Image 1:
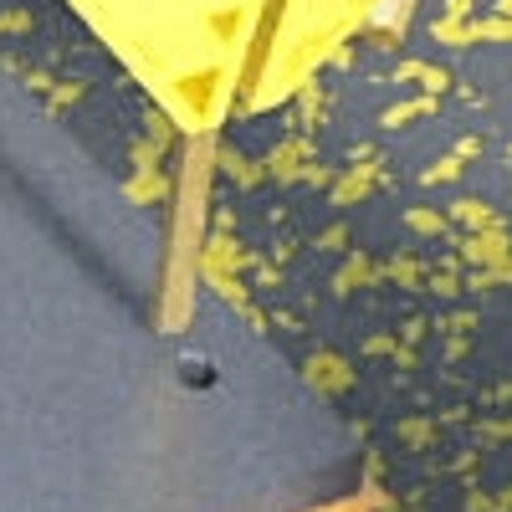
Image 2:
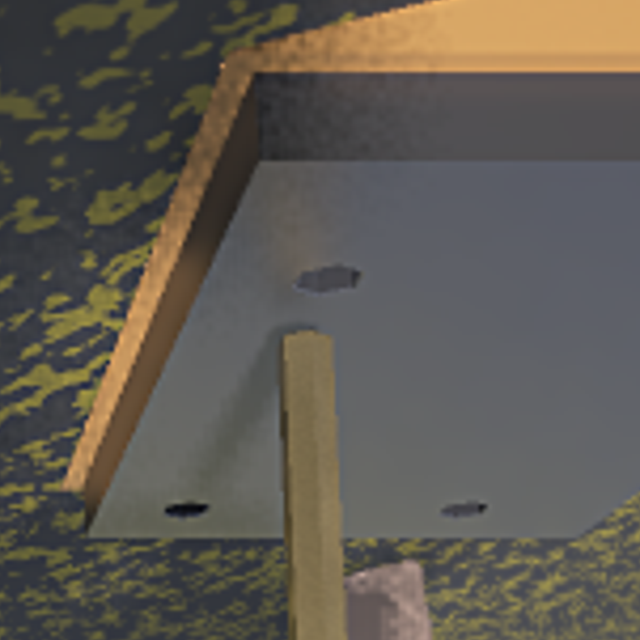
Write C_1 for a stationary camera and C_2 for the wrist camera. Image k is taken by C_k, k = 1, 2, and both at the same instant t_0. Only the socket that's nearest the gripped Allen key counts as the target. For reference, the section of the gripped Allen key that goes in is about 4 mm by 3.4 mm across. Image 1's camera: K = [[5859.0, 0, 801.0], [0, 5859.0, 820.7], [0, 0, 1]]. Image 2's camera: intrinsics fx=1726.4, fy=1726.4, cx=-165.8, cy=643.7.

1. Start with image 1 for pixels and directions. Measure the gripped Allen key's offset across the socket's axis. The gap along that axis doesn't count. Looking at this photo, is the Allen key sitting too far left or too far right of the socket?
It's sitting too far left.

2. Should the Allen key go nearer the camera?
Yes

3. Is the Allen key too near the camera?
No

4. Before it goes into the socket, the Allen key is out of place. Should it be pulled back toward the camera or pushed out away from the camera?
Pulled back
